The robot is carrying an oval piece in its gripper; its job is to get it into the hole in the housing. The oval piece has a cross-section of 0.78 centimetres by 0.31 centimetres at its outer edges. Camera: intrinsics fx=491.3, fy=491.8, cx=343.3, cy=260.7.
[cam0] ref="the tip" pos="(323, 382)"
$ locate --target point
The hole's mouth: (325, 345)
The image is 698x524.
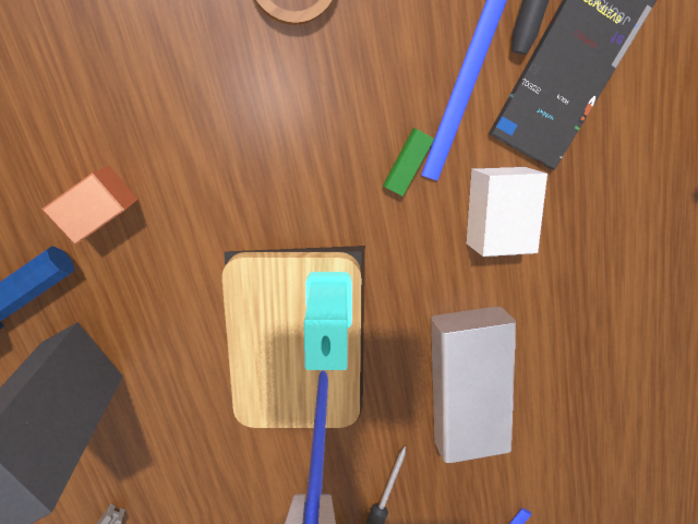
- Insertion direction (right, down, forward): [0.00, -0.33, 0.95]
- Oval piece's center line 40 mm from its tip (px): (315, 482)
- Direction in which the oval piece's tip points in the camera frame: [0.00, -0.33, 0.95]
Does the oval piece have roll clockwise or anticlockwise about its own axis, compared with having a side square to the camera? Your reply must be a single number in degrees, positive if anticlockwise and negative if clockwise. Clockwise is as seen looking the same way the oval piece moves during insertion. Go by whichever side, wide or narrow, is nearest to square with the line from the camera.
5
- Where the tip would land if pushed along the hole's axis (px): (325, 345)
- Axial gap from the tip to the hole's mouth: 22 mm
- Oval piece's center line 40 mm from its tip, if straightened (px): (315, 482)
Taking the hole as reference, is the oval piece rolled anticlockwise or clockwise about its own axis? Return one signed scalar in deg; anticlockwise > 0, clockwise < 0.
0
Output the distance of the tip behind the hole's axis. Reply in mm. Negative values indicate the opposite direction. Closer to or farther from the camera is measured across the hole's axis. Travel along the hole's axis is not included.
0
